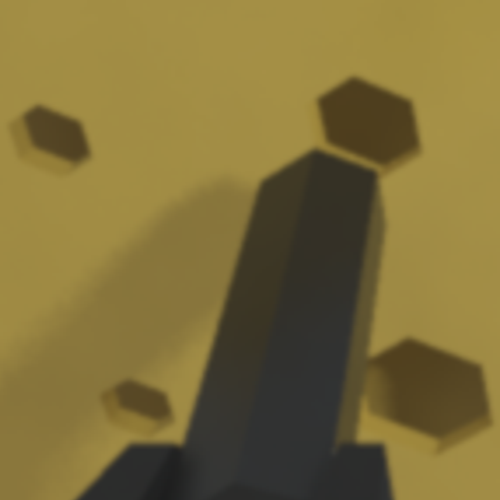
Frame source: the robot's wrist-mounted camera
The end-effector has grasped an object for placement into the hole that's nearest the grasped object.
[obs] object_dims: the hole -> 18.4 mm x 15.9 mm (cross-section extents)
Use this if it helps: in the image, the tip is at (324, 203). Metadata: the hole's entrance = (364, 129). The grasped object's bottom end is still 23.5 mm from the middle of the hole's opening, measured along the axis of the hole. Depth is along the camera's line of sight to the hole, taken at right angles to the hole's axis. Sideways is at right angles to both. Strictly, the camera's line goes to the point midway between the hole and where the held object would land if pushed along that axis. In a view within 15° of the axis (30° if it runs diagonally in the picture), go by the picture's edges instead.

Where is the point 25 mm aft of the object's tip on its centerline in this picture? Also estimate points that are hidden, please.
(300, 314)
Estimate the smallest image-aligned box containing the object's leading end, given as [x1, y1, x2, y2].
[261, 150, 385, 254]
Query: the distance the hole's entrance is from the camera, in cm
22.2 cm
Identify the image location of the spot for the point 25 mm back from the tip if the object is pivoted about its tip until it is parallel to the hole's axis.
(260, 317)
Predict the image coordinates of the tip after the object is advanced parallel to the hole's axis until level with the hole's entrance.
(372, 117)
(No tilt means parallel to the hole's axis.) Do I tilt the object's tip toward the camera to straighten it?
Yes.
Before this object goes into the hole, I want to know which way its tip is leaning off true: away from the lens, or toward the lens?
Away from the lens
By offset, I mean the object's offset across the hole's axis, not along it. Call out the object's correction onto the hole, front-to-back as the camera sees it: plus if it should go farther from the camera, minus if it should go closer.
+2.4 mm
